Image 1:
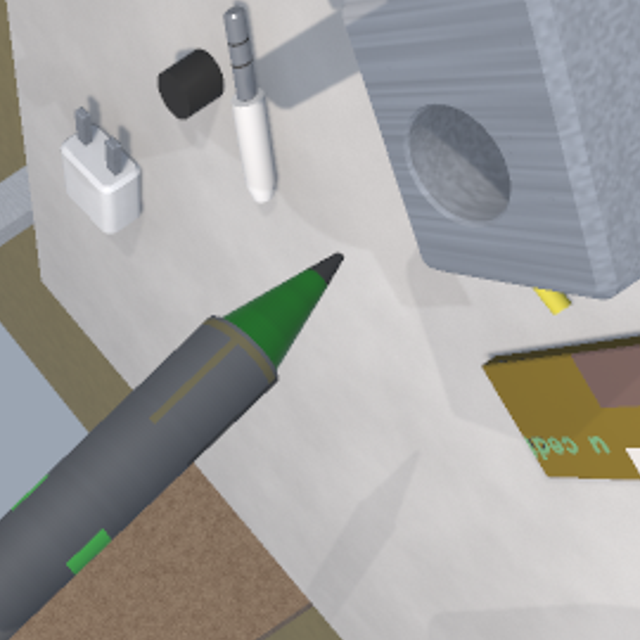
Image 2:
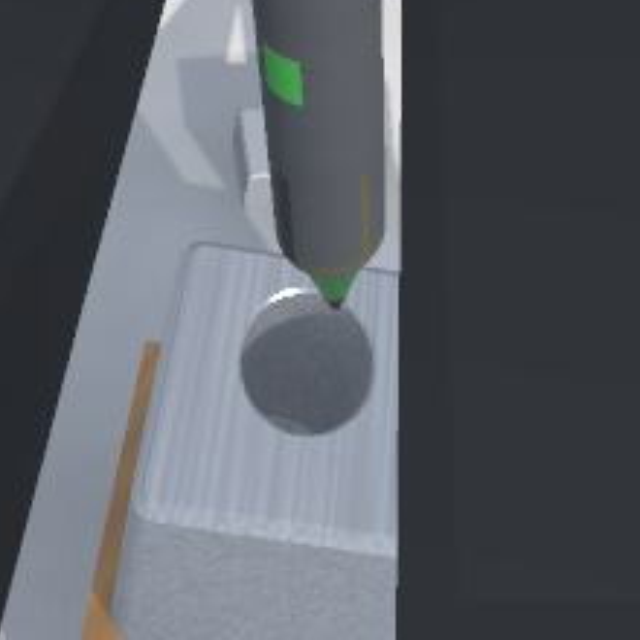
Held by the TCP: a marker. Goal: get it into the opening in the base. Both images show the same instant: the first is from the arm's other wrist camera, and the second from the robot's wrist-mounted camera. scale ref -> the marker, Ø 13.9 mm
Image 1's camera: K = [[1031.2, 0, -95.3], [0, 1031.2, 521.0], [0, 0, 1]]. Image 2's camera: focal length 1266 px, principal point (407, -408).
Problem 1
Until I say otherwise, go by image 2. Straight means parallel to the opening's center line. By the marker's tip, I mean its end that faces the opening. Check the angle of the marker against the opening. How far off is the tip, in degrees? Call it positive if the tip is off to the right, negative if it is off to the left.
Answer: +10°
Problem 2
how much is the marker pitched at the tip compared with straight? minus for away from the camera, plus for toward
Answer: -3°
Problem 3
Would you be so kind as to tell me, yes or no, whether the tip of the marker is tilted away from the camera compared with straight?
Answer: Yes
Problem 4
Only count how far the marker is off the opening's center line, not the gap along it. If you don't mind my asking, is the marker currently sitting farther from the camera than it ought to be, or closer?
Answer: closer
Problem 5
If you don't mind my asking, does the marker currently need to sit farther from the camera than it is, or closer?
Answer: farther
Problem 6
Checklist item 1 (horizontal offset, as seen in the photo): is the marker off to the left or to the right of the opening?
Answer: Right
